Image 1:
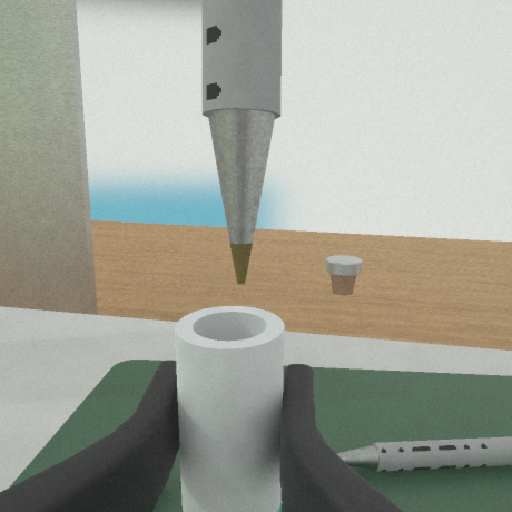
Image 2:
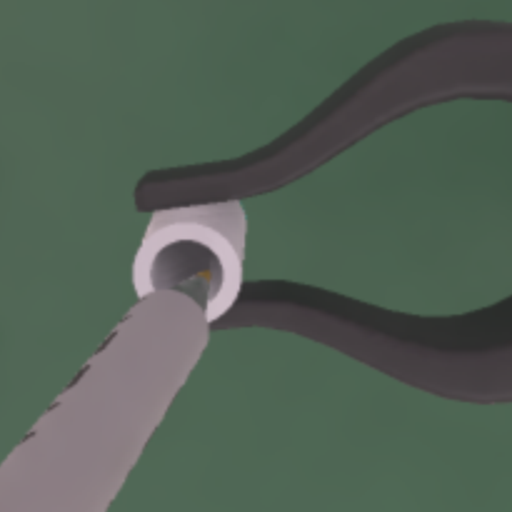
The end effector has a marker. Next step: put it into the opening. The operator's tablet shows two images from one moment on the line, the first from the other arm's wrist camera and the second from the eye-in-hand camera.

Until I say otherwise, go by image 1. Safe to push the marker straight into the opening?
No. Swing the marker's tail end 9° to the near side, pivoting on its leading end. Move the marker 2 mm left and 4 mm to the far side. Then guide it straight in.
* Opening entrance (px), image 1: (230, 325)
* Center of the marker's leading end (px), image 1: (241, 284)
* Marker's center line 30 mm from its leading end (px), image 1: (241, 81)
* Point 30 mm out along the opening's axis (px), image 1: (227, 139)
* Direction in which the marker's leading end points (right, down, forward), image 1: [-0.01, 0.99, 0.10]
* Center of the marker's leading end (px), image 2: (207, 273)
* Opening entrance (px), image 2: (186, 275)
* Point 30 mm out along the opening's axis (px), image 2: (171, 334)
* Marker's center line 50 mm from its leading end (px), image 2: (117, 399)
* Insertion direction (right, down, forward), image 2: [0.20, -0.30, 0.93]
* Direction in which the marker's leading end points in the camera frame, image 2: [0.36, -0.32, 0.88]
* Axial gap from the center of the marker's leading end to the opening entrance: 9 mm
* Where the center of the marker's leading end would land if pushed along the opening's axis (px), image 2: (210, 258)
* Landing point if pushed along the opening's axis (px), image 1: (241, 336)
